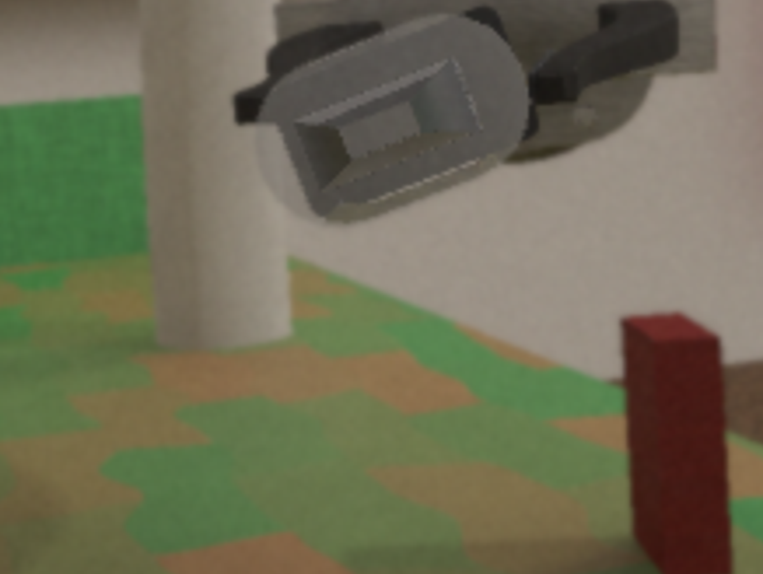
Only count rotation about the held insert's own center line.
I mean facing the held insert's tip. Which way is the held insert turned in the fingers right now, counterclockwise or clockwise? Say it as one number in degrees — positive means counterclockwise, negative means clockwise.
18

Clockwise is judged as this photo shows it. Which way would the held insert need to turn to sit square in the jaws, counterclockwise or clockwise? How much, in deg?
Clockwise, 18 degrees

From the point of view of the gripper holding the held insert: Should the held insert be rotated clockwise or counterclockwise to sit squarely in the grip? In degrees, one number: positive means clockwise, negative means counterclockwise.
-18

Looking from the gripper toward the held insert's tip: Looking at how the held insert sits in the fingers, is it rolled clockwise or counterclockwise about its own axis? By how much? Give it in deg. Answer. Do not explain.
Clockwise, 18 degrees
